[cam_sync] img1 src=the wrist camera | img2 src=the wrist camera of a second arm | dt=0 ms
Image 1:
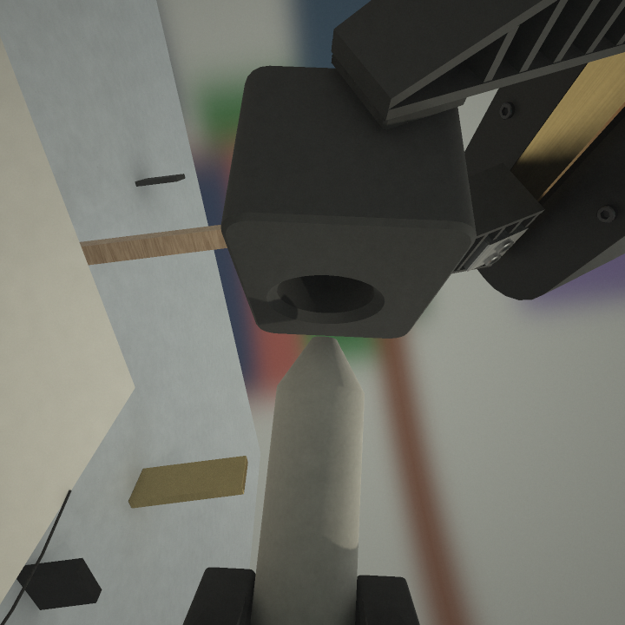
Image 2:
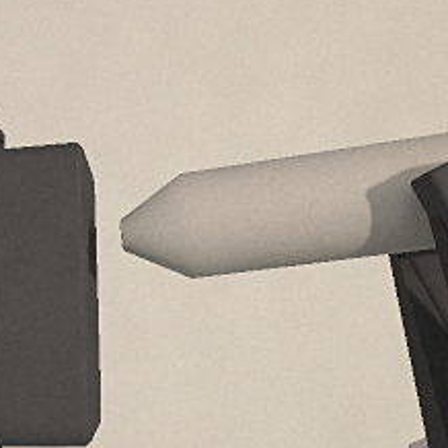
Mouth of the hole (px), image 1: (325, 303)
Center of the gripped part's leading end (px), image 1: (324, 339)
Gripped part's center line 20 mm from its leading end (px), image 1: (316, 439)
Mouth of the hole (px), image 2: (92, 280)
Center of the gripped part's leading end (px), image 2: (121, 235)
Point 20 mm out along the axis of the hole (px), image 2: (214, 274)
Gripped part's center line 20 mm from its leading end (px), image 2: (244, 218)
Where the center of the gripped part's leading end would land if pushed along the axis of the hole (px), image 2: (91, 237)
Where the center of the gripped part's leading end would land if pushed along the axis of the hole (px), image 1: (325, 317)

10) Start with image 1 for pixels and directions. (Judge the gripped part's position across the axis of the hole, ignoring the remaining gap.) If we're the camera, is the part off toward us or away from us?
away from us

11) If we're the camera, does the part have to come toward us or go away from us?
toward us

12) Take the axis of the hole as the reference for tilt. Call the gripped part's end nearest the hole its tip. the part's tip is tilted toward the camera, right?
yes

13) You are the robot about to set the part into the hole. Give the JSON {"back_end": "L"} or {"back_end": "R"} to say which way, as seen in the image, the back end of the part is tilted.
{"back_end": "L"}

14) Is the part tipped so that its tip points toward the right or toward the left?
Its tip points toward the right.
